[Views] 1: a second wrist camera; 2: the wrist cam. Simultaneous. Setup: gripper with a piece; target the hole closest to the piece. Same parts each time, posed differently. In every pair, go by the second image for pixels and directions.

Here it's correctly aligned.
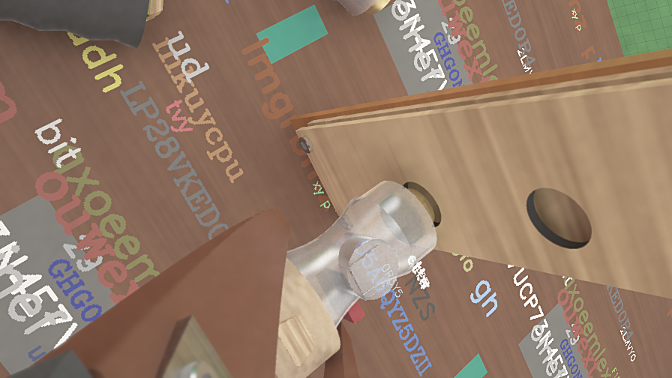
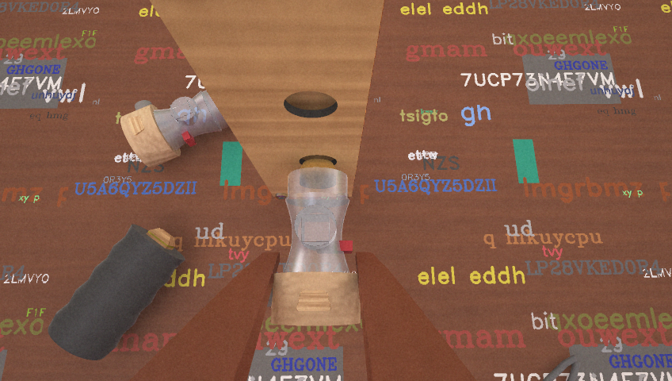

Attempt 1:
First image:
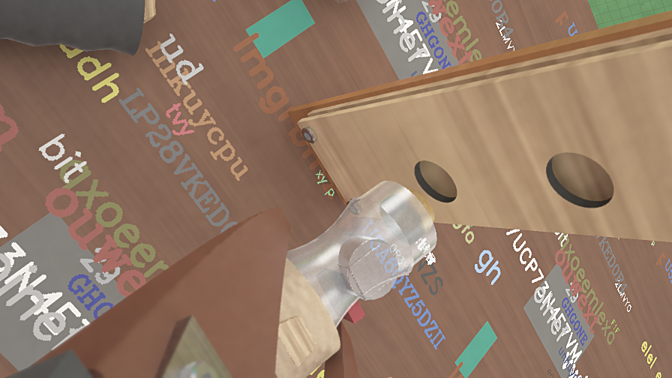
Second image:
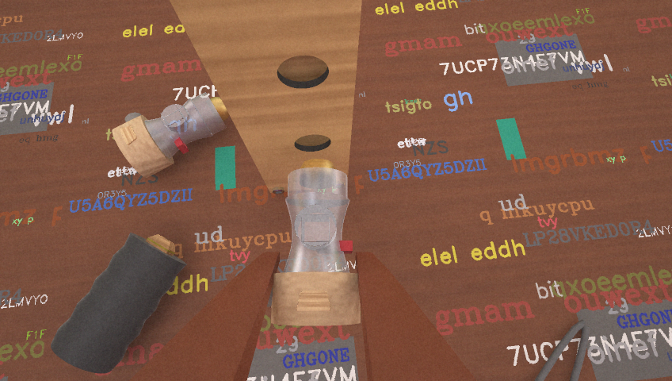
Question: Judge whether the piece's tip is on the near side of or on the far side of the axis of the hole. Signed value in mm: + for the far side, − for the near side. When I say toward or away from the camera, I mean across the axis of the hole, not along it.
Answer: -0.9
